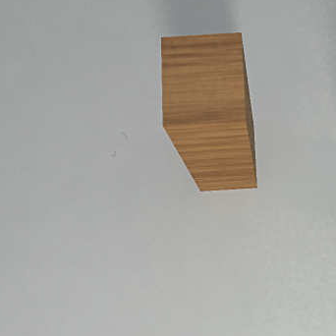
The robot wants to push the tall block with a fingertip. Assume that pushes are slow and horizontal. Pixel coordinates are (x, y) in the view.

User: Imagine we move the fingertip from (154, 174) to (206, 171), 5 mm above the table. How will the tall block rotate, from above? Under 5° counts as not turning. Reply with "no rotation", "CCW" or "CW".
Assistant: CCW
